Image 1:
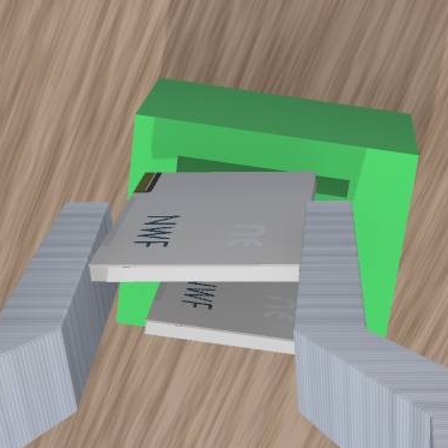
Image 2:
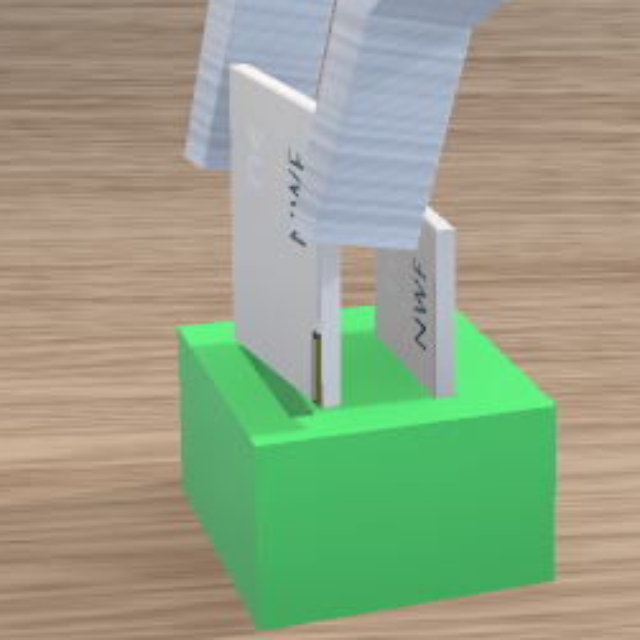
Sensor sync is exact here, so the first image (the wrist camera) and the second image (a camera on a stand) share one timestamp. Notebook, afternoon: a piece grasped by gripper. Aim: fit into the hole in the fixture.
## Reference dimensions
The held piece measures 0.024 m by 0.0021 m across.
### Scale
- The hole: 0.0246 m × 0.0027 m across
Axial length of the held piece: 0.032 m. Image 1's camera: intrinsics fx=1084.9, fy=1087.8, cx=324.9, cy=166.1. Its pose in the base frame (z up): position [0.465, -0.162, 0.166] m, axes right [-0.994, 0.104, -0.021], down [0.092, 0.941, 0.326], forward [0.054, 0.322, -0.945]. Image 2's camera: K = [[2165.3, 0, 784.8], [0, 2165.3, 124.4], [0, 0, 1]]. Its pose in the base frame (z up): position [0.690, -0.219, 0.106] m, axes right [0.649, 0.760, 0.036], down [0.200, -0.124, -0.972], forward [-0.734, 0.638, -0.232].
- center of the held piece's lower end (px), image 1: (230, 178)
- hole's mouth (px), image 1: (262, 176)
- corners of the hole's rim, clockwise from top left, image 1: (177, 155), (349, 180), (346, 197), (176, 173)
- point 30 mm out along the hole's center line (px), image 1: (243, 263)
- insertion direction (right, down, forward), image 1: [0.02, -0.33, 0.95]
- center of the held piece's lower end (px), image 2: (285, 372)
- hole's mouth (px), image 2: (275, 378)
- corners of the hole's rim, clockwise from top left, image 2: (238, 345), (261, 343), (314, 414), (289, 418)
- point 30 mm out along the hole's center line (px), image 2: (269, 116)
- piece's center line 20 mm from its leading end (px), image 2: (283, 196)
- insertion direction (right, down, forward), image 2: [-0.04, 0.97, 0.23]
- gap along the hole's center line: 2 mm
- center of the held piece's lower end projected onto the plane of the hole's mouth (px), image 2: (285, 391)
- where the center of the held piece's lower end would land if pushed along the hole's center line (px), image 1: (232, 173)
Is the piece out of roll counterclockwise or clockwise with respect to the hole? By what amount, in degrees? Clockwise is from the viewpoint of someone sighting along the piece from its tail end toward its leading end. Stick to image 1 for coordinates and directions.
10° counterclockwise
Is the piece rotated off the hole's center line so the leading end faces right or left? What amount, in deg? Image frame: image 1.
1° right
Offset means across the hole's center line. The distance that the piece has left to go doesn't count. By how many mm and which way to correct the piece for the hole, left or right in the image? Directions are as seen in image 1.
4 mm right
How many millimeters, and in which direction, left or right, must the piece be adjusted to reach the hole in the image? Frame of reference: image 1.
4 mm, right
